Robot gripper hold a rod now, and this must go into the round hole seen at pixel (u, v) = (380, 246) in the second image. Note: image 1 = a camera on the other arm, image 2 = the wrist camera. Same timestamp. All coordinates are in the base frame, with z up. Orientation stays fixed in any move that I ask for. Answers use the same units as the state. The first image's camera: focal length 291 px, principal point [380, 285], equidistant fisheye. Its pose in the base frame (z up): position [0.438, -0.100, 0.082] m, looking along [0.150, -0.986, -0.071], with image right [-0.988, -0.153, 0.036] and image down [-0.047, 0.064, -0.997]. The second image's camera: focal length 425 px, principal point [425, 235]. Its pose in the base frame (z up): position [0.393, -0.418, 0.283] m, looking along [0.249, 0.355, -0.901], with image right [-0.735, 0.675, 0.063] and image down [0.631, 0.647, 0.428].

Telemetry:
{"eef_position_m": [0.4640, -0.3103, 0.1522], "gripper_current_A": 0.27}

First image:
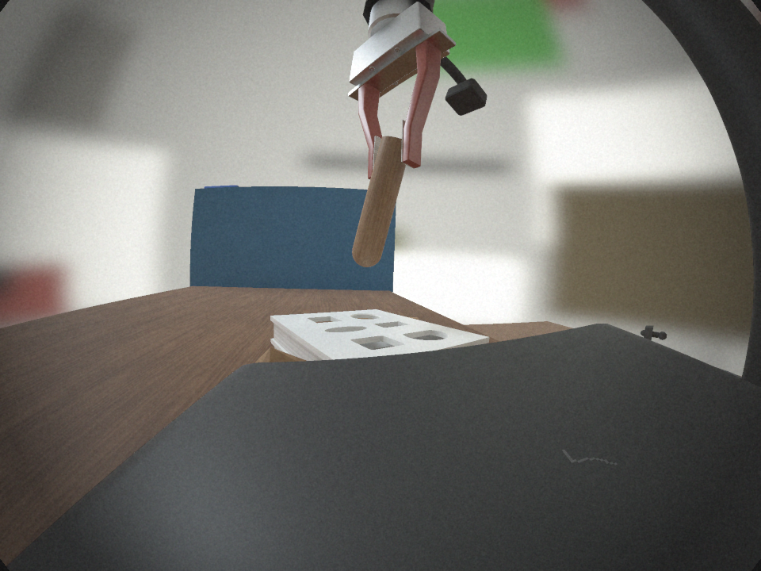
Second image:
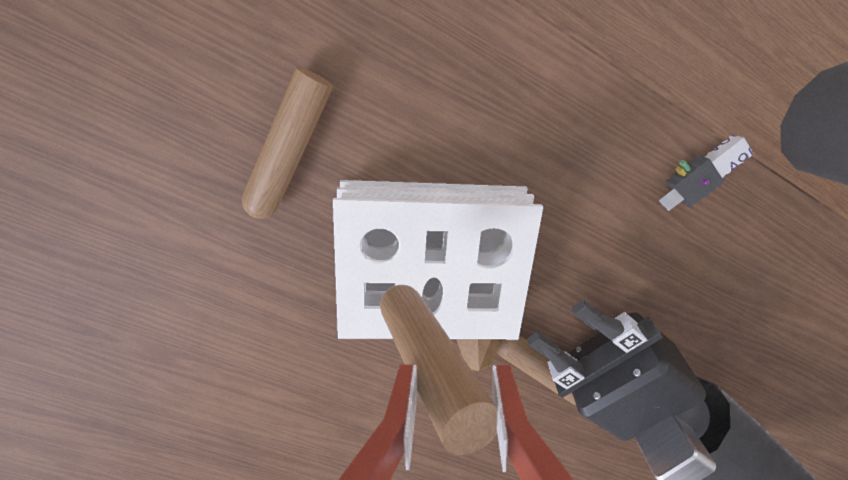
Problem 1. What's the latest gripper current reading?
0.27 A
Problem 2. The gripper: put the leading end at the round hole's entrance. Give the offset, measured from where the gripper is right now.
[0.0001, -0.0143, -0.0419]
